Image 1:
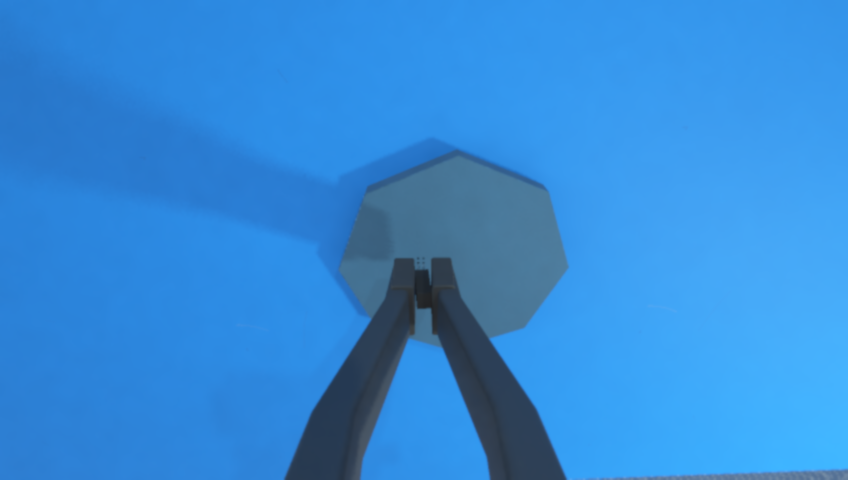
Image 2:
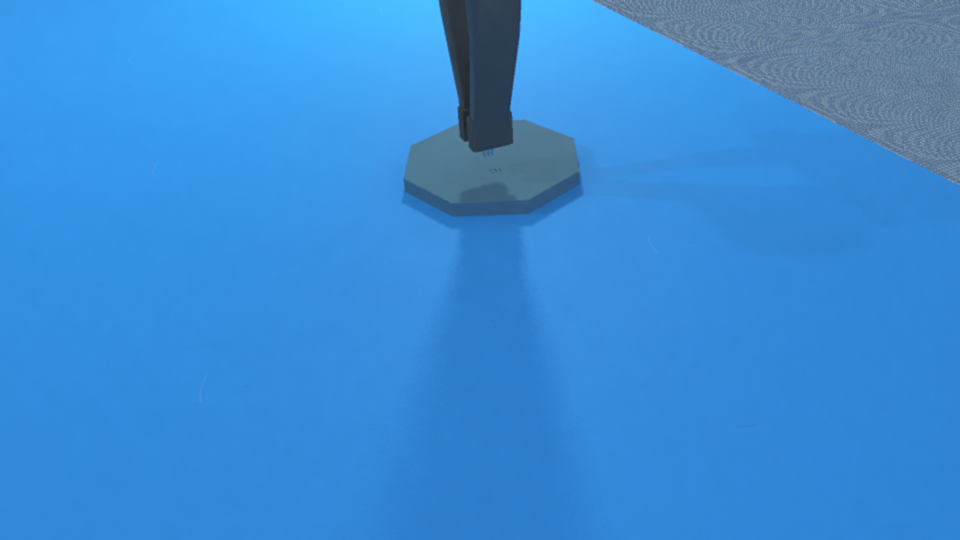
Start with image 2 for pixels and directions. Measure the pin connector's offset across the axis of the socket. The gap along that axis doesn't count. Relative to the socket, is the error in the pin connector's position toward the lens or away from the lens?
Toward the lens
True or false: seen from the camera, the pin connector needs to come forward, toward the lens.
False
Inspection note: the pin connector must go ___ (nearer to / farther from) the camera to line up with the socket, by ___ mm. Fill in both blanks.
Farther from, 1.4 mm
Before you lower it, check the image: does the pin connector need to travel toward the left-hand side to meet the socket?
No
